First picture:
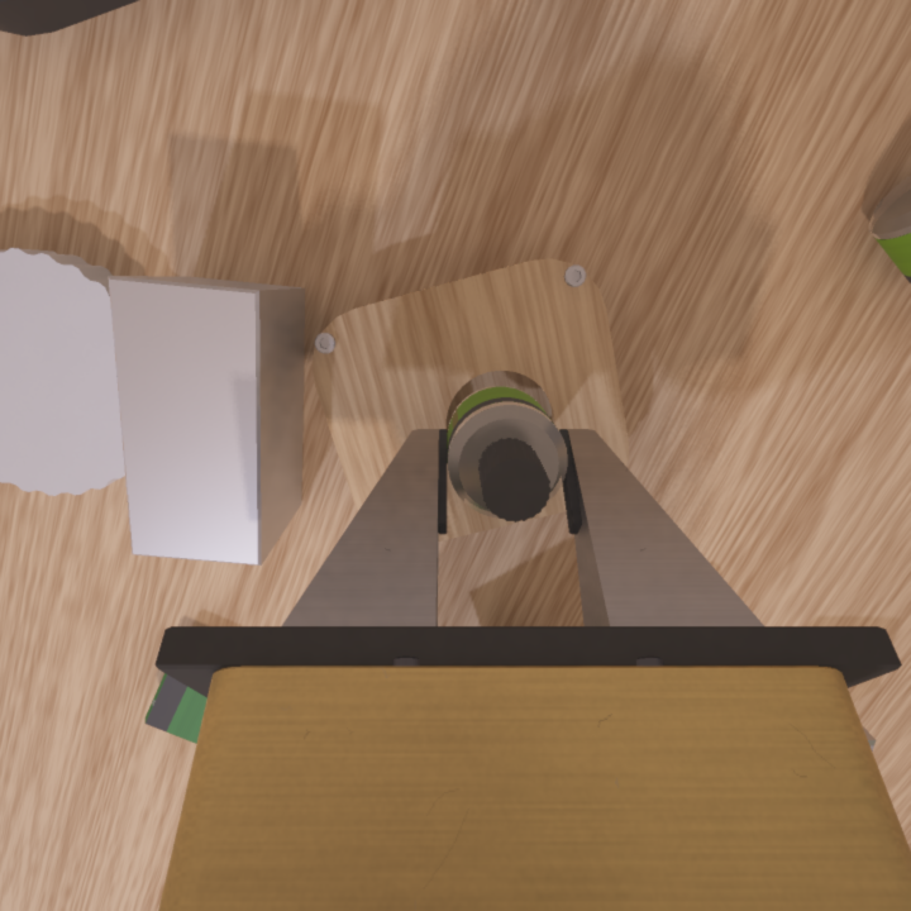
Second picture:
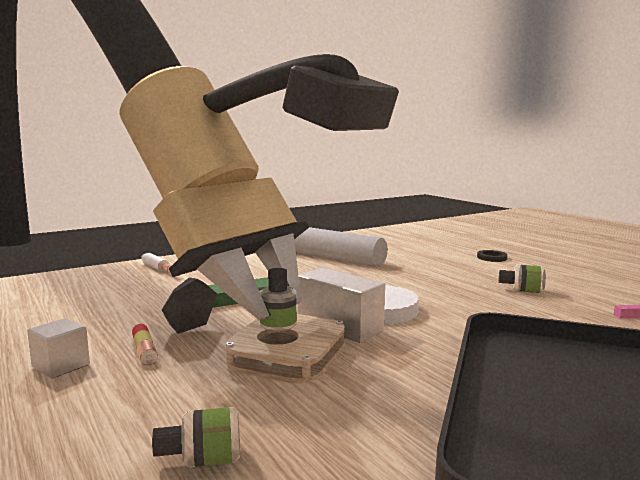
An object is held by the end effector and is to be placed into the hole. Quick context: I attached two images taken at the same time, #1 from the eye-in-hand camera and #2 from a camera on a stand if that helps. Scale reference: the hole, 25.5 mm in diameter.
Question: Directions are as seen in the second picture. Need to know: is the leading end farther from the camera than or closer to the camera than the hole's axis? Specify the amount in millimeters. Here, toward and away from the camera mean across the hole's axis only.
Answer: 1.2 mm farther
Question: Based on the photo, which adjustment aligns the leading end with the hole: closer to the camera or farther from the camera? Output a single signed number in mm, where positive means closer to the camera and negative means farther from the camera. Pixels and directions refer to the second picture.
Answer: 1.2
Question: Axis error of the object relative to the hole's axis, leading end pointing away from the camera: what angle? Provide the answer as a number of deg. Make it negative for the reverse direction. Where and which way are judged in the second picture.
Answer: 0
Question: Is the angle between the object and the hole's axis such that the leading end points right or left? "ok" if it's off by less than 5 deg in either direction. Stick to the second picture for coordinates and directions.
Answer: ok
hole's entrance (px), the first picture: [500, 424]
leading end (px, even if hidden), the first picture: [497, 433]
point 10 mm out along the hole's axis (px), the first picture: [504, 436]
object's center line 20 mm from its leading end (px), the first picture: [506, 461]
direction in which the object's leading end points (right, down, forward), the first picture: [0.00, -0.30, 0.95]
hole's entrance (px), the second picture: [277, 336]
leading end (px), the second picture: [278, 325]
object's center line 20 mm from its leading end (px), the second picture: [277, 294]
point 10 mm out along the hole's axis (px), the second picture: [277, 320]
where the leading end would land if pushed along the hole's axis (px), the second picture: [278, 335]
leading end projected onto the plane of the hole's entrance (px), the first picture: [495, 426]
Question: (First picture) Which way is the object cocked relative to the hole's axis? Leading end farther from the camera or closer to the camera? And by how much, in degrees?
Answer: 0 deg
